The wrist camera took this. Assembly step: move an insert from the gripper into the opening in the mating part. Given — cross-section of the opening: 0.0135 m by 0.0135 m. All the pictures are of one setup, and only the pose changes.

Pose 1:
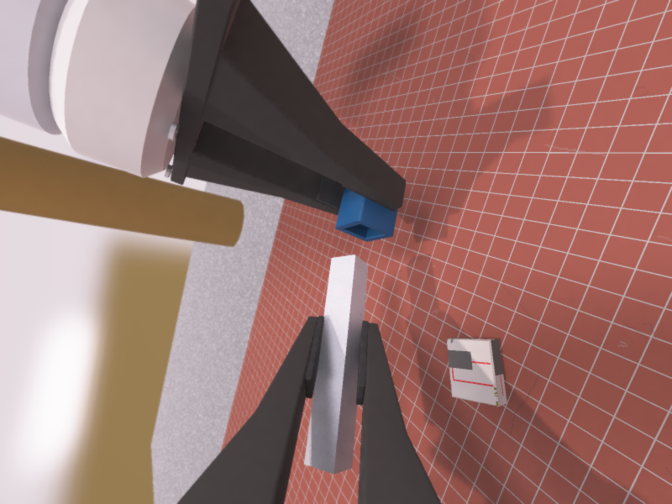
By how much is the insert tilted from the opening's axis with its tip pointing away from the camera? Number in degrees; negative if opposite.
9
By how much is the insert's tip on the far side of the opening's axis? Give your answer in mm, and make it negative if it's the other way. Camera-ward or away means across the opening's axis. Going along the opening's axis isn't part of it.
6.2
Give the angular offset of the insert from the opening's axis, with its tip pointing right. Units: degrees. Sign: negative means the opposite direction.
-6
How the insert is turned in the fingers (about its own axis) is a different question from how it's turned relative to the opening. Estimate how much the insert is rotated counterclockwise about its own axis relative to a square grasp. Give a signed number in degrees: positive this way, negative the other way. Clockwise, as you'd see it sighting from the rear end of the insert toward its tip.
30
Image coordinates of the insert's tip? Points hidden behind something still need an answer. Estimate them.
[350, 261]
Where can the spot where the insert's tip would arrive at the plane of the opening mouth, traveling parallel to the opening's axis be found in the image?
[355, 234]
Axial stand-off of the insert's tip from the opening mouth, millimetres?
13.4 mm

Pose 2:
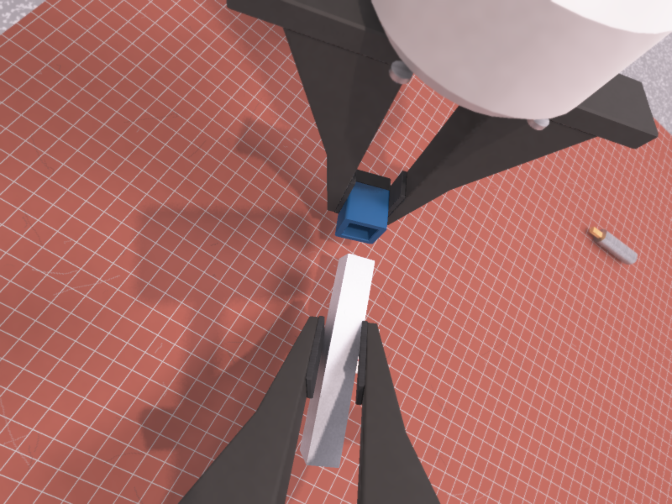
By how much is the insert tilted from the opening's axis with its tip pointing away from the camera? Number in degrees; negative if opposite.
-6
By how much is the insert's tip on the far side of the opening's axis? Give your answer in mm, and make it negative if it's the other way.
0.2
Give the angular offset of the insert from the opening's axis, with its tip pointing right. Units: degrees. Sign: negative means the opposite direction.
4
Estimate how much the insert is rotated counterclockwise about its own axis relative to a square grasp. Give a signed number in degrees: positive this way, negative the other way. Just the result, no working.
-22
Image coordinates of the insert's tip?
[356, 259]
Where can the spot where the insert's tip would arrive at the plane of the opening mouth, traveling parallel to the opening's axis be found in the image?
[359, 232]
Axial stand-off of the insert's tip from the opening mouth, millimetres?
13.8 mm

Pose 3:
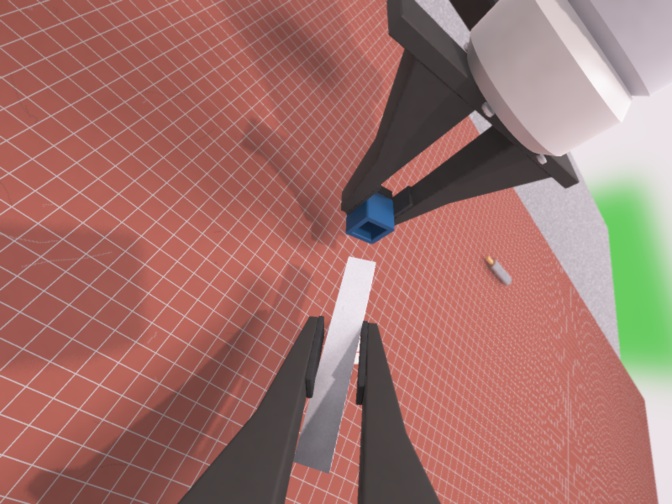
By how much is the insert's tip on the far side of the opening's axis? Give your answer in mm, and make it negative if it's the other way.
-12.1
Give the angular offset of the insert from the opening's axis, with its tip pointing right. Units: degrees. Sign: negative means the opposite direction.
12
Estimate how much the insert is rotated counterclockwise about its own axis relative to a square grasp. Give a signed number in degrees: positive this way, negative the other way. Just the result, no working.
0
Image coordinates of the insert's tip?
[361, 265]
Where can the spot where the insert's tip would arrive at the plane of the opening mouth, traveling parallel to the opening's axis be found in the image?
[361, 218]
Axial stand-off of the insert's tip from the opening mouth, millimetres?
27.4 mm

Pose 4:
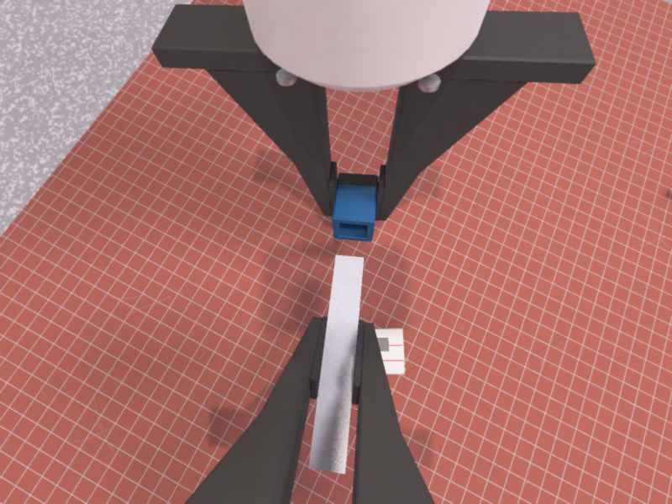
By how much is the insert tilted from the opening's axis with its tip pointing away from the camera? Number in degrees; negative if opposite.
0
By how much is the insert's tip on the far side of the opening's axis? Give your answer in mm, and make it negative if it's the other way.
0.0
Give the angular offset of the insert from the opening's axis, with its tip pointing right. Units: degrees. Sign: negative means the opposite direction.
0
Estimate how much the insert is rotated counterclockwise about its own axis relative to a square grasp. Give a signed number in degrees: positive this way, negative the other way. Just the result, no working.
0
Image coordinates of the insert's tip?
[349, 261]
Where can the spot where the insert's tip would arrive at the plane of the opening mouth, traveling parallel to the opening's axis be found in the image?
[353, 231]
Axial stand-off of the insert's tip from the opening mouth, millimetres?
16.1 mm

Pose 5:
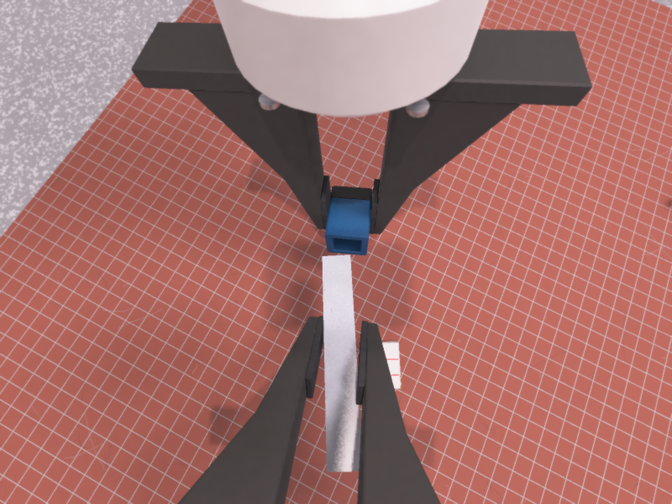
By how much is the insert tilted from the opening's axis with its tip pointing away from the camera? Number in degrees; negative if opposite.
0
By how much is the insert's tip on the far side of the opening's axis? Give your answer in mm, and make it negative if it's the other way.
-0.3
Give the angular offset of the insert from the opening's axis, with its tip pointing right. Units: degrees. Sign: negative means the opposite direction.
-9
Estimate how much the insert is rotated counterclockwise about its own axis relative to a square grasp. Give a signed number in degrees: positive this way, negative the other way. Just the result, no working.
0
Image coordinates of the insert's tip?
[336, 260]
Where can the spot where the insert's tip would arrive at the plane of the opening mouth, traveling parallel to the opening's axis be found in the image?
[338, 244]
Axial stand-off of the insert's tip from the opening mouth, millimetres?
8.5 mm

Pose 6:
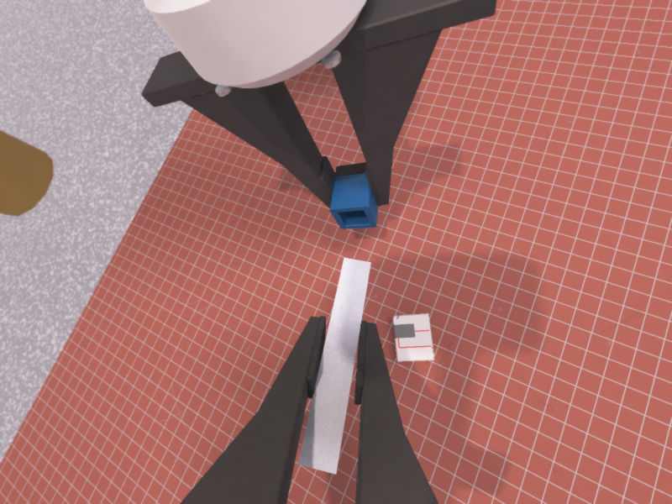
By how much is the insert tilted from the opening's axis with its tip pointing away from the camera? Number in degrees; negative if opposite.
9
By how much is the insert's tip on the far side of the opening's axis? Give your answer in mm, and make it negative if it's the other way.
2.6
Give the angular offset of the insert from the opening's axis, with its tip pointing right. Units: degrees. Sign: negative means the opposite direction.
5
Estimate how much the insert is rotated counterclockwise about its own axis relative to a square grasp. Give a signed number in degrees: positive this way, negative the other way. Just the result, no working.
0
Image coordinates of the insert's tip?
[356, 266]
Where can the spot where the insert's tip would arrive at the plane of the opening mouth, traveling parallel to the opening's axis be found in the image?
[361, 222]
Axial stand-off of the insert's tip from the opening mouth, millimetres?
25.0 mm

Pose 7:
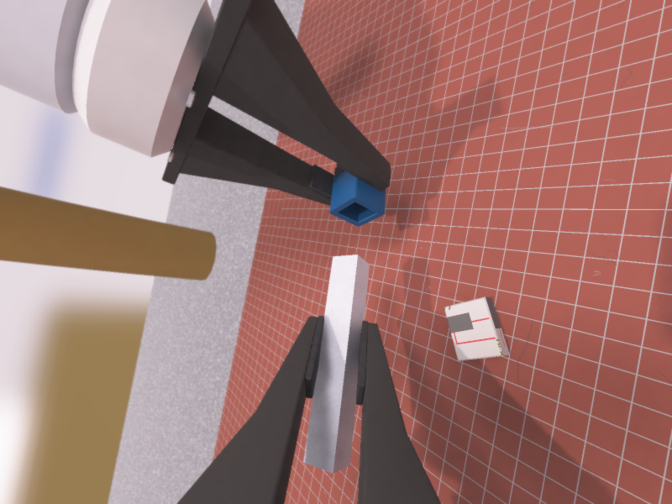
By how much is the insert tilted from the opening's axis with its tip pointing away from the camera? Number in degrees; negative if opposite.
-2
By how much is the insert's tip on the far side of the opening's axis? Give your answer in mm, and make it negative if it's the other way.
1.5
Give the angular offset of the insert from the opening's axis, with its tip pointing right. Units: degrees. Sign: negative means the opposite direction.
2
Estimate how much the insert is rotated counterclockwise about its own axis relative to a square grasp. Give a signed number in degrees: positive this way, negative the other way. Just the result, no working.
27
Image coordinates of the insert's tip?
[351, 260]
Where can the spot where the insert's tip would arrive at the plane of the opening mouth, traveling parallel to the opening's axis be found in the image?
[355, 214]
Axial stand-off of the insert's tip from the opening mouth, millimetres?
24.4 mm

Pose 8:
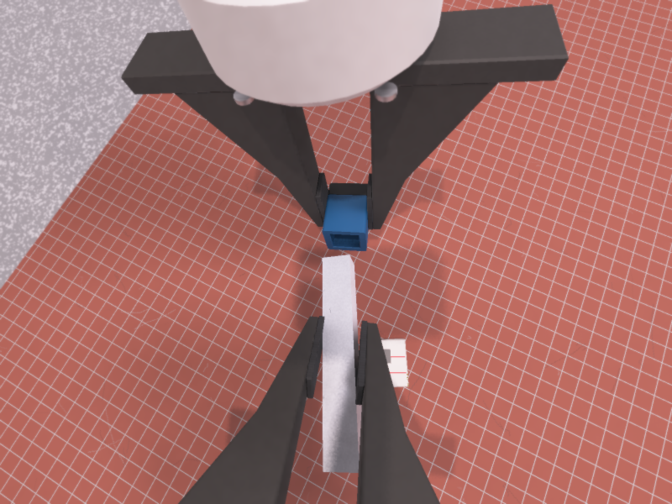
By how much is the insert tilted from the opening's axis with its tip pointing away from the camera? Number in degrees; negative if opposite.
1
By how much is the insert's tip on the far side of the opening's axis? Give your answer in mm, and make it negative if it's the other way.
1.2
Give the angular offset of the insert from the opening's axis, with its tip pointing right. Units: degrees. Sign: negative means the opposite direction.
-8
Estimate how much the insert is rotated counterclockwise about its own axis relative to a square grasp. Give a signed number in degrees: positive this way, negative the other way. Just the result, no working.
11
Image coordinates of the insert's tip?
[338, 261]
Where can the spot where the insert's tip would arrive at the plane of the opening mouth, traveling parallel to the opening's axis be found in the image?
[341, 242]
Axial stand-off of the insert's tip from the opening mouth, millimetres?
10.3 mm
